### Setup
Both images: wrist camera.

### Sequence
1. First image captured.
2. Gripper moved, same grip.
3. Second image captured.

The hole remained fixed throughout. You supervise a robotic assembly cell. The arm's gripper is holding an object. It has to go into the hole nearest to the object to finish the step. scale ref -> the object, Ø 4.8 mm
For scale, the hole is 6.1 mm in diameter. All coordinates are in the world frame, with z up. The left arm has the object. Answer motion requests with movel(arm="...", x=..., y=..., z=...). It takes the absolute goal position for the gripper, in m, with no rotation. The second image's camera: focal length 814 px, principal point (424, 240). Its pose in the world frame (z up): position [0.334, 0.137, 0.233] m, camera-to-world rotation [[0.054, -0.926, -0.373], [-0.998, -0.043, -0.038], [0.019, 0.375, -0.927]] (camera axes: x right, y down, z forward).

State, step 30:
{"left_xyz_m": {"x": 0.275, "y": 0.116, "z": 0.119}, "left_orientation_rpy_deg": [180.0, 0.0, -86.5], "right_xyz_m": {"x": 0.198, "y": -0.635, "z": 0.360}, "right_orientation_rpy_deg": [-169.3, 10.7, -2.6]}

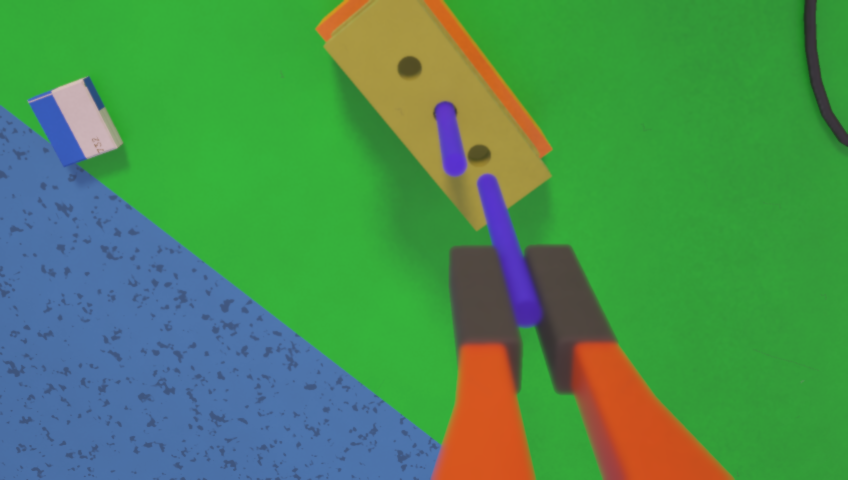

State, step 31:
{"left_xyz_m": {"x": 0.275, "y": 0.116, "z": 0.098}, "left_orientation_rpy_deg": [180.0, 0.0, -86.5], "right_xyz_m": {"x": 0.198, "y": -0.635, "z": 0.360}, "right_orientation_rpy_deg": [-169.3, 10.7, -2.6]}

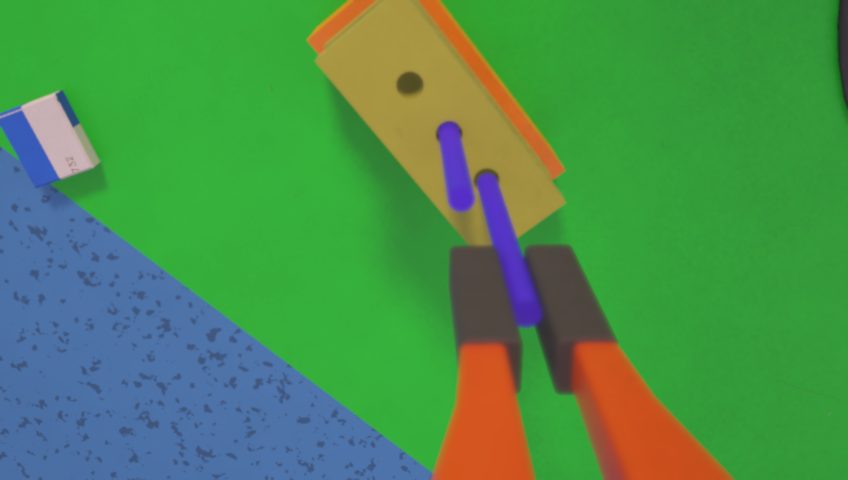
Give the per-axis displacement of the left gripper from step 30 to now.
{"x": 0.000, "y": 0.000, "z": -0.021}
